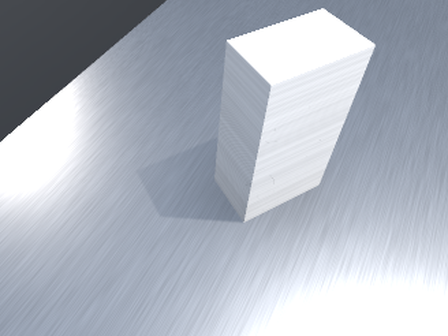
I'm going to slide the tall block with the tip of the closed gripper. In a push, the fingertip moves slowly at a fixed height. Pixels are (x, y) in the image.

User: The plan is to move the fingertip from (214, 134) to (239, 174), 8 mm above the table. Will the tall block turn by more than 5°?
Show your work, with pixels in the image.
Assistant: In the image, it goes mostly down.
The center of mass is at (280, 124). Projected to the push's height, it's at (268, 174).
The push's line passes left of the center of mass.
Pushing down, left of the center of mass, turns it counterclockwise.
Answer: Yes.
